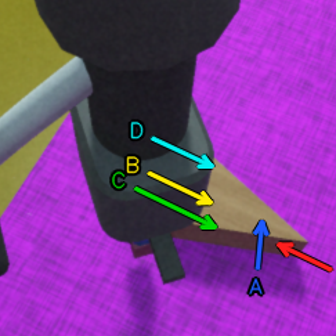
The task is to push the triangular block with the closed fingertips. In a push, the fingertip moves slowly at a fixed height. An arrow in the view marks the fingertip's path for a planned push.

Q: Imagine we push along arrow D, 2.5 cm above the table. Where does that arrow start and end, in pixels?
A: From (153, 138) to (211, 166)

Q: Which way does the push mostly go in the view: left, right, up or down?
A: right

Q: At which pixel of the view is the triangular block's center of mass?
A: (222, 211)

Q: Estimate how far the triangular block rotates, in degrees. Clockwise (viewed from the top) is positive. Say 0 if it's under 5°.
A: 19
